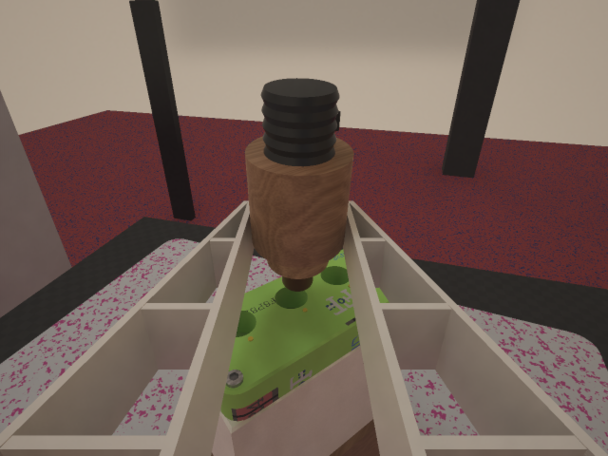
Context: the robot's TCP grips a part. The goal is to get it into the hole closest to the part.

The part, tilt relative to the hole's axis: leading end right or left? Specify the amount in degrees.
Left, 1°
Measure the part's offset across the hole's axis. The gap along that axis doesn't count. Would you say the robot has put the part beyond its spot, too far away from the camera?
No
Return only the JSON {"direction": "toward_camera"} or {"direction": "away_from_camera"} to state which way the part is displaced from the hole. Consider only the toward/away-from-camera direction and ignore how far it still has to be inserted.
{"direction": "toward_camera"}
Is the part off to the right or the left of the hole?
It's off to the right.
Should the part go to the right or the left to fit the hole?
It should go to the left.
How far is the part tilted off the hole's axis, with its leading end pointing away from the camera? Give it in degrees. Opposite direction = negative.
5
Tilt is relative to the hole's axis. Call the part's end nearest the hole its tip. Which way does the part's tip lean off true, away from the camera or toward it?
Away
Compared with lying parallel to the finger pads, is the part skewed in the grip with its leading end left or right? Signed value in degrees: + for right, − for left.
-1
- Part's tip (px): (297, 280)
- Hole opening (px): (291, 297)
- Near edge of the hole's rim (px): (291, 308)
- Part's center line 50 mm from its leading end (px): (299, 169)
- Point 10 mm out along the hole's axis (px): (290, 278)
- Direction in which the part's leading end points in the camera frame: [-0.02, 0.82, 0.58]
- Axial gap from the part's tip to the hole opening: 11 mm
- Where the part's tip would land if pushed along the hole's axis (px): (297, 300)
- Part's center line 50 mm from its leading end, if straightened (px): (296, 163)
